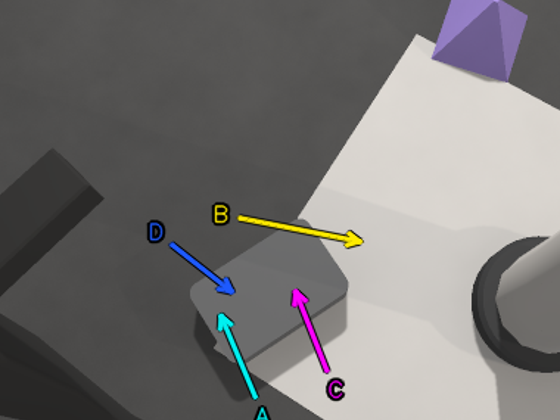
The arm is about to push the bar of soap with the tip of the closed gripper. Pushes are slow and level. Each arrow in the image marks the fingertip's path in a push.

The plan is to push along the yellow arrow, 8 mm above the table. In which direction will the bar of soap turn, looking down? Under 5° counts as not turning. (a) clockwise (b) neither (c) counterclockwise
a
